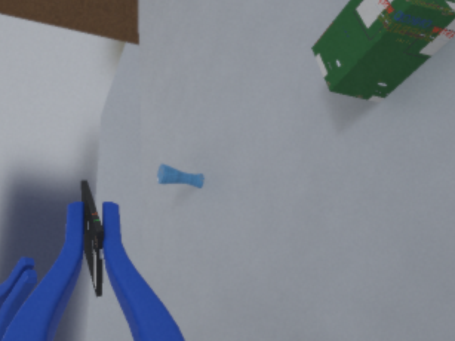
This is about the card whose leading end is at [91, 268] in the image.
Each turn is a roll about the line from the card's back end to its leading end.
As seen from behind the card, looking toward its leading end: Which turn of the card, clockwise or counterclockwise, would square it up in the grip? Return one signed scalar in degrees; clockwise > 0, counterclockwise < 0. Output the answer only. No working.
13
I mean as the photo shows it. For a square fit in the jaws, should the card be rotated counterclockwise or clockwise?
Clockwise
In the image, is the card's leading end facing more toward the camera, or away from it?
Away
